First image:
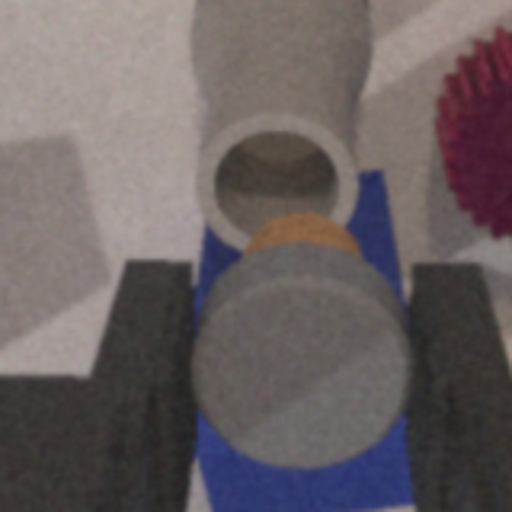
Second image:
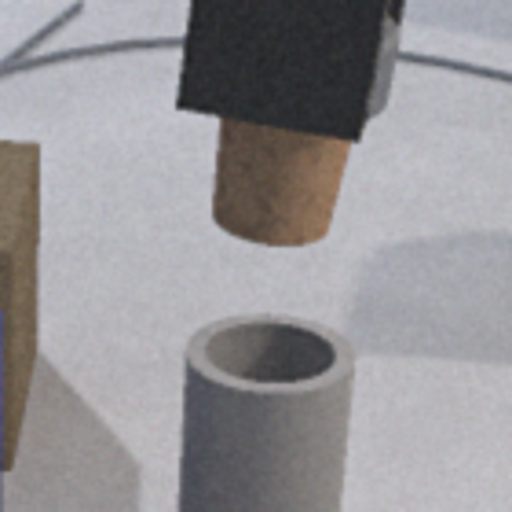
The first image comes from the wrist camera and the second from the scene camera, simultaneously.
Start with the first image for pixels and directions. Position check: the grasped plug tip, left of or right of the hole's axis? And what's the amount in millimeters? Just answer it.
3.8 mm right
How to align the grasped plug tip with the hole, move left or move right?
Left
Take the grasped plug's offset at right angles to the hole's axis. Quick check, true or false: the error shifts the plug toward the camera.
False
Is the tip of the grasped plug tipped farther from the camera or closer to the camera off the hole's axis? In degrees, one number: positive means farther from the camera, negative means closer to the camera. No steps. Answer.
5
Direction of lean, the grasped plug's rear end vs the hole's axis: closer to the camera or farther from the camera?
Closer
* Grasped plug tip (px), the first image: (302, 268)
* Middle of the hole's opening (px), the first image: (276, 187)
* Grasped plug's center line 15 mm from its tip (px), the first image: (302, 321)
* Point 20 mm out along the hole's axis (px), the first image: (274, 255)
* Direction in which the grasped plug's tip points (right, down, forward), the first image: [0.01, -0.37, 0.93]
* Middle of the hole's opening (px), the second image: (270, 352)
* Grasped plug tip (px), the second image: (270, 220)
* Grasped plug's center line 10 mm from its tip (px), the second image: (281, 151)
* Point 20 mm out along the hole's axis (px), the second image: (280, 222)
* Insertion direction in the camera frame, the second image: [0.01, 0.84, 0.55]
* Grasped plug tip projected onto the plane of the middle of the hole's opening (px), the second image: (260, 363)
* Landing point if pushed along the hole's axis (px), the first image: (302, 192)
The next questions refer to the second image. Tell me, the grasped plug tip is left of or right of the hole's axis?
Left
